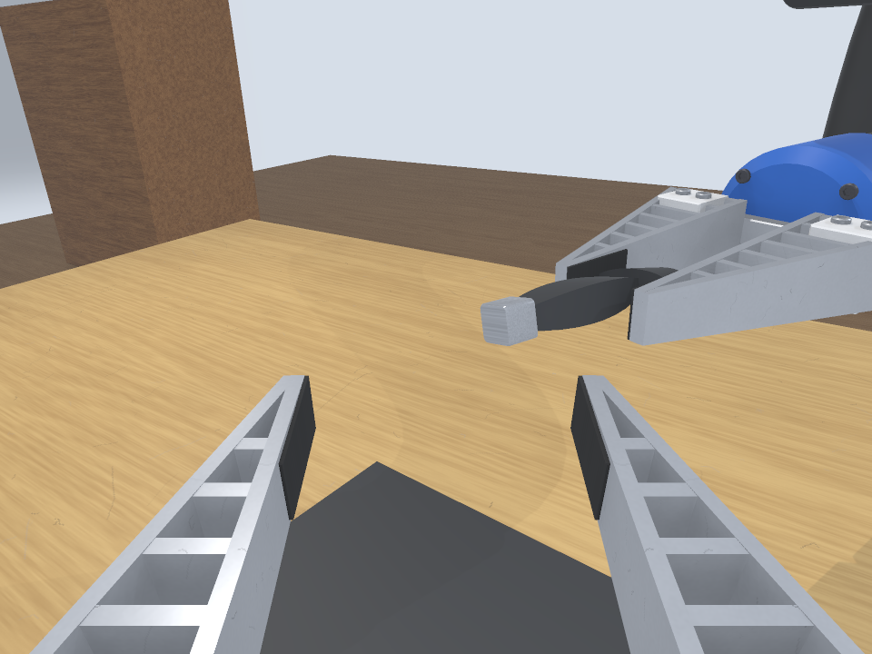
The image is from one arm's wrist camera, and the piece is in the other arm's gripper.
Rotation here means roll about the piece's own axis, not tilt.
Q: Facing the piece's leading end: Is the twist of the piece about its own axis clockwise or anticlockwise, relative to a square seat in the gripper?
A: Anticlockwise
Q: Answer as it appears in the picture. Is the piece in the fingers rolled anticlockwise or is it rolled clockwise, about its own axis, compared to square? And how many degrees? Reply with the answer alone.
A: 14° anticlockwise
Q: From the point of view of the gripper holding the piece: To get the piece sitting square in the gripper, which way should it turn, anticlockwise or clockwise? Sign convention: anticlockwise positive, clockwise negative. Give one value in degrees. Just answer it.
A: +14
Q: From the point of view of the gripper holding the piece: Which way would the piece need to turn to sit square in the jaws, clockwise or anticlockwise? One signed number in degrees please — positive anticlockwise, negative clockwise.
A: +14
